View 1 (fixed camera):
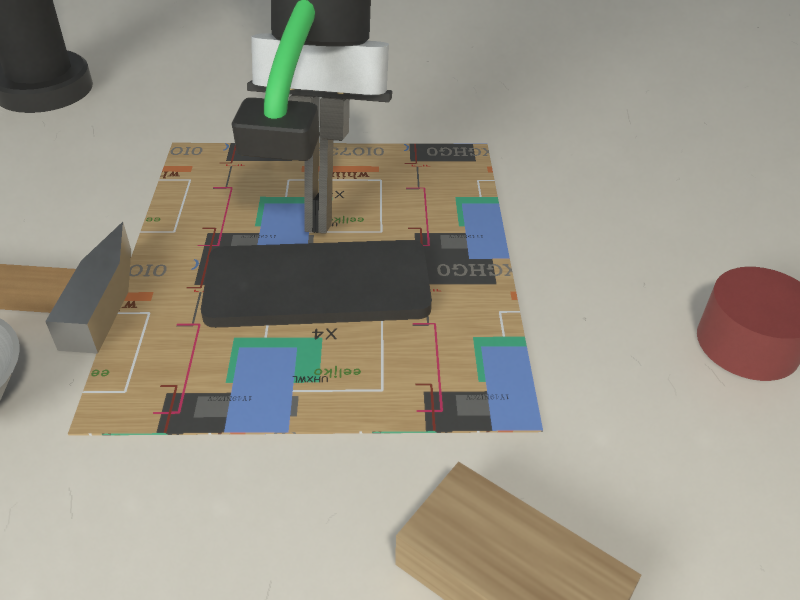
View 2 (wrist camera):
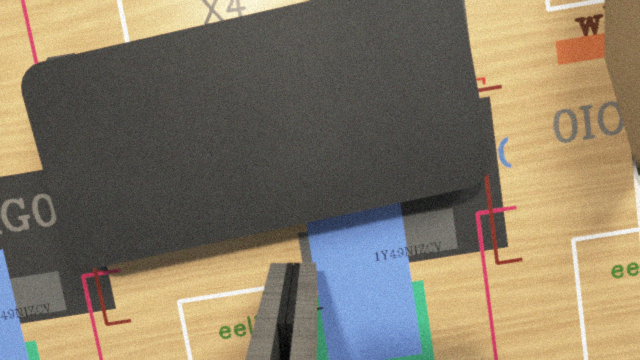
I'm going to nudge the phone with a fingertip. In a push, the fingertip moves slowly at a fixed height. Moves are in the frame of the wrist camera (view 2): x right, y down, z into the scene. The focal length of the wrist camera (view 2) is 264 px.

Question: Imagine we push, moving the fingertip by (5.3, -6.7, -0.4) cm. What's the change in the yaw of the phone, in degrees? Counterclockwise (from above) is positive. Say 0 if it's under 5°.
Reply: 23

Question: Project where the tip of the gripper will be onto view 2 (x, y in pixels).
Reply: (439, 103)

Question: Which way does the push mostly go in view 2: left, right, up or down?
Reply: up

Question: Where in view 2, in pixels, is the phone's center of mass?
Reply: (260, 127)
